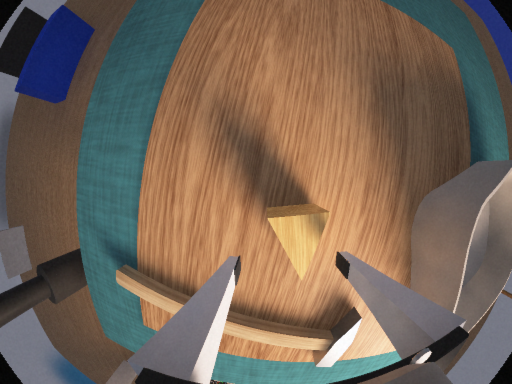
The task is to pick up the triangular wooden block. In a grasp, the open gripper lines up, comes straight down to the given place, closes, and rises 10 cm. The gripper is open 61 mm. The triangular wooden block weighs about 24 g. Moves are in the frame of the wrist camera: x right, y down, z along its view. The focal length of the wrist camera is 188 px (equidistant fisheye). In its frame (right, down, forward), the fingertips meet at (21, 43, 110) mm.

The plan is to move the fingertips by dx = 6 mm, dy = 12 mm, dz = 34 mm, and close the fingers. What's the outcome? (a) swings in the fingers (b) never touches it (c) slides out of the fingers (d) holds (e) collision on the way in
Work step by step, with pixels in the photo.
Open fingertips: (251, 260) and (325, 257)
Their height above the table: 14 mm
Way in: clear.
The fingers overlap it by 29 mm from their tips.
Width at the pads: 5 mm
Once gripped, the pads press on it about 25° from head-on.
Weight: about 24 g
Center of mass: (295, 230), 27 mm horizontally from the middle of where it's gripped
The pads can hold that.
Answer: d

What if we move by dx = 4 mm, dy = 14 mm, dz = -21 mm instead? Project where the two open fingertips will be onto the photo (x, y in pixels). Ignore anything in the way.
(246, 298) and (352, 290)

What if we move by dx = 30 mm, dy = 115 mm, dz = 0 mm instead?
(278, 371) and (343, 362)

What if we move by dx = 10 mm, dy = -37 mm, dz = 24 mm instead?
(256, 202) and (337, 200)
